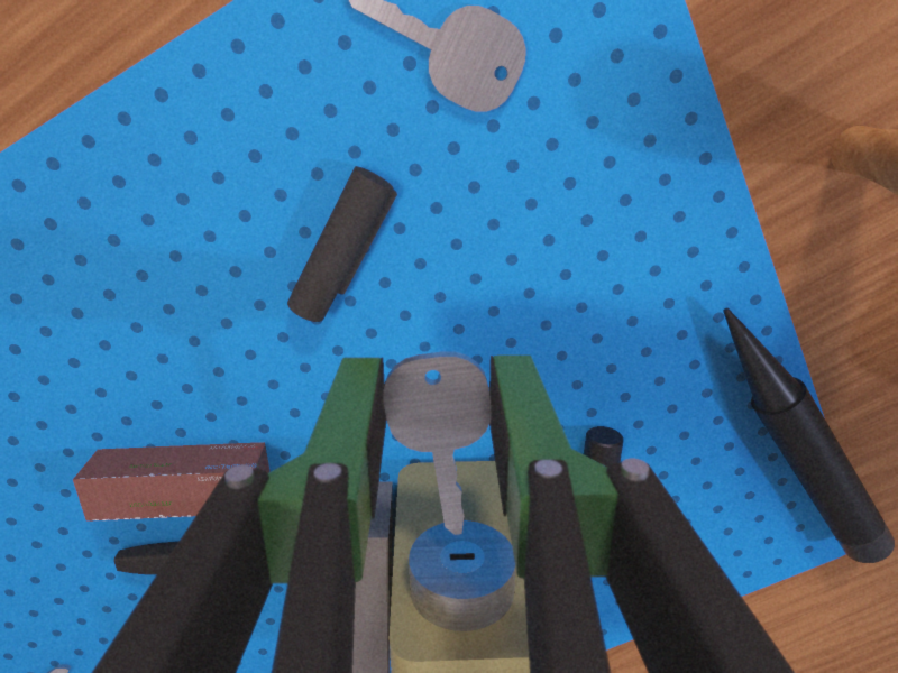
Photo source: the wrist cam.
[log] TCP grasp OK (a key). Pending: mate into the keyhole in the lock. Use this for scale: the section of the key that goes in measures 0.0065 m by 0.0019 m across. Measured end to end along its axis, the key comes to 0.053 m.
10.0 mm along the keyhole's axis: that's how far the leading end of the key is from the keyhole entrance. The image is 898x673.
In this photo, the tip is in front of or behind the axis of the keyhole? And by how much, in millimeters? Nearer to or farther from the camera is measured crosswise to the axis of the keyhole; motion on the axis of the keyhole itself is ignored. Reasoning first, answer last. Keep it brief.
Tip at (458,531), keyhole at (462,556)
Gap along the axis ≈ 10.0 mm
Pushed straight in, it lands at (458,559)
Its miss has a component of 3.2 px toward the viewer
Scale that way ≈ 2.61 px/mm
Offset = 3.2 / 2.61 = 1.2 mm
=> in front, 1.2 mm
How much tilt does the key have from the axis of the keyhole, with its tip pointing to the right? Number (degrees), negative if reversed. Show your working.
Tip at (458,531)
50 mm back along its center line: (432,368)
If it were straight, that would be at (458,369)
The difference has a component of 26.7 px to the left
At about 4.13 px/mm, that's 26.7 / 4.13 = 6.5 mm
Its back end leans asin(6.5 / 50) = 7° that way, so its tip points to the right
=> 7
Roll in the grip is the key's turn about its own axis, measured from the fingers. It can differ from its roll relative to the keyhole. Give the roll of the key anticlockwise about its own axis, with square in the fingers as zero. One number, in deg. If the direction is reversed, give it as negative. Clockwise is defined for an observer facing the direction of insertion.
0
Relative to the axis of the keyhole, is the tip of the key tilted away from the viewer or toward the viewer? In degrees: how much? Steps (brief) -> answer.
If it were straight, the key would be seen about 48° from end-on
It's seen about 50° from end-on
Its back end leans 50 - 48 = 2° away from the viewer, so its tip points toward the viewer
=> toward, 2 degrees
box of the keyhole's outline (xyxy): [449, 553, 475, 560]
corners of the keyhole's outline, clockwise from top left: (449,553), (474,553), (475,559), (449,560)
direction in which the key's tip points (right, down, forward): [0.13, 0.92, 0.38]
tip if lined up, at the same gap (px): (462,528)
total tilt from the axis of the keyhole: 8 degrees
